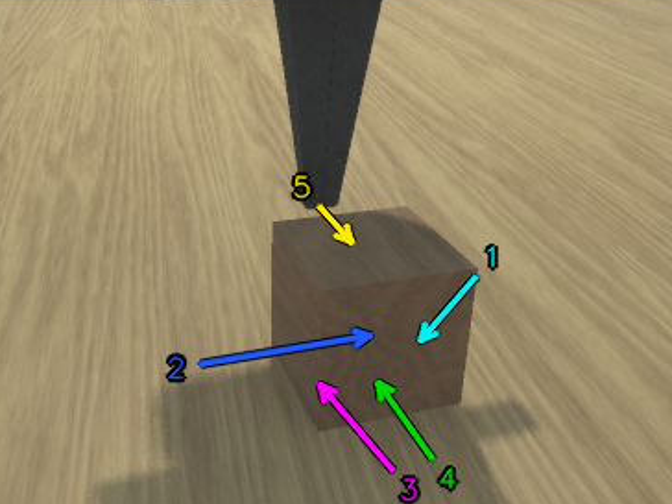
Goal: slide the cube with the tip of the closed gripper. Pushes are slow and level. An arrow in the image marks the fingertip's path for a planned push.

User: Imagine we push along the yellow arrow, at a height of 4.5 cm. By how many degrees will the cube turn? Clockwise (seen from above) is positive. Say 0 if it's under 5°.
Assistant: 0
